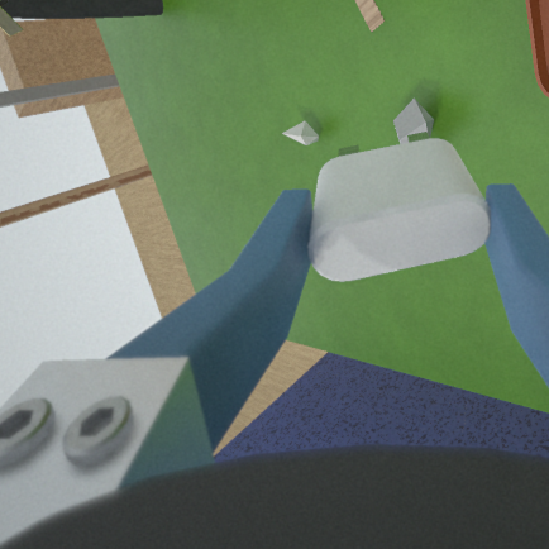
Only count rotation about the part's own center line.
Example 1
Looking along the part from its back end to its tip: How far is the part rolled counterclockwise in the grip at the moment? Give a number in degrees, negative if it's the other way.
7
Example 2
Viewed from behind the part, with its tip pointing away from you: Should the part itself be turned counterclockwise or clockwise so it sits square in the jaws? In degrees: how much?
7° clockwise
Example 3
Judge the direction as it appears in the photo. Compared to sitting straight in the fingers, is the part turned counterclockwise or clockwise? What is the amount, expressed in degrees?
7° counterclockwise
